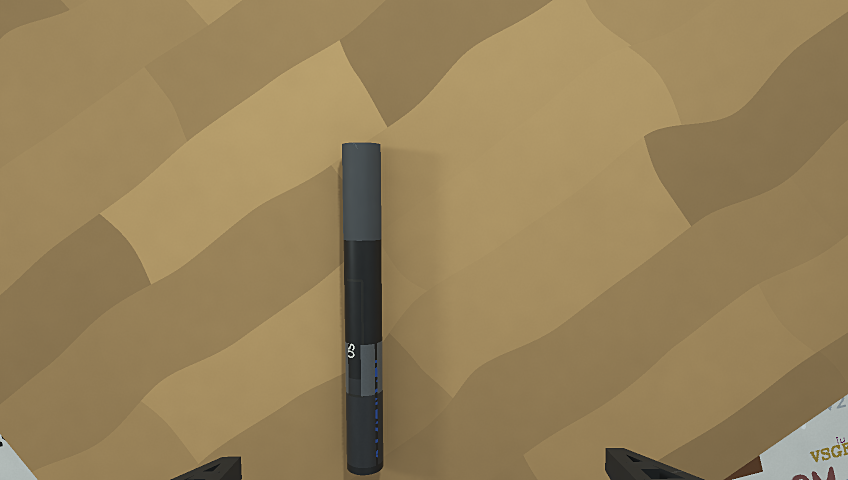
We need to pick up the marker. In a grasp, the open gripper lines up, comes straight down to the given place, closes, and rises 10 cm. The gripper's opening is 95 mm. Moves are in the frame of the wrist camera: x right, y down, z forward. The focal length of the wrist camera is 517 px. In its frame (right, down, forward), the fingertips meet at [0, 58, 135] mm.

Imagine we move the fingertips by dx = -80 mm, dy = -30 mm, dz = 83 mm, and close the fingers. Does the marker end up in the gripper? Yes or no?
No

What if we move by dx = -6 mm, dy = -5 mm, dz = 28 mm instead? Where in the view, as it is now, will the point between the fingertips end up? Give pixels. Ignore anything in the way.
[406, 408]

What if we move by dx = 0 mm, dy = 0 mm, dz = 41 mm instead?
[423, 411]

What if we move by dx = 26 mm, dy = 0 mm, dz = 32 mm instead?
[504, 420]

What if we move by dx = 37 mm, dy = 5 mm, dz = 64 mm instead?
[520, 405]

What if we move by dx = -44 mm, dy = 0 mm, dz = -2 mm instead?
[253, 467]

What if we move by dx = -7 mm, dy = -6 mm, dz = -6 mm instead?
[396, 447]

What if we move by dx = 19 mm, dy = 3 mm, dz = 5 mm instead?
[495, 466]
